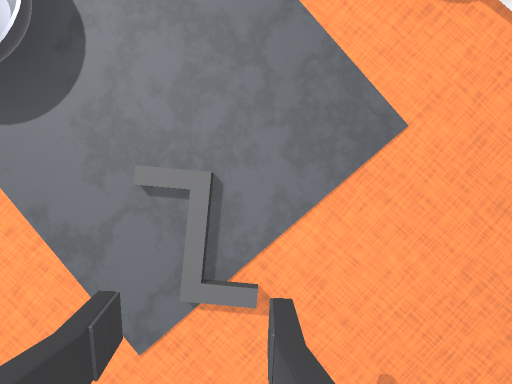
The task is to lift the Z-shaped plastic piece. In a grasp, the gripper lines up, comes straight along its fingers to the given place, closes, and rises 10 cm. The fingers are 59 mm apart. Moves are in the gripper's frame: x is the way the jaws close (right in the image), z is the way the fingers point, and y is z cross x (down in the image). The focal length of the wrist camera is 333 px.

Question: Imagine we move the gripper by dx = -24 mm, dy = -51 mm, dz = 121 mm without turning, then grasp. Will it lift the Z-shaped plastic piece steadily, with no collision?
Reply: No.
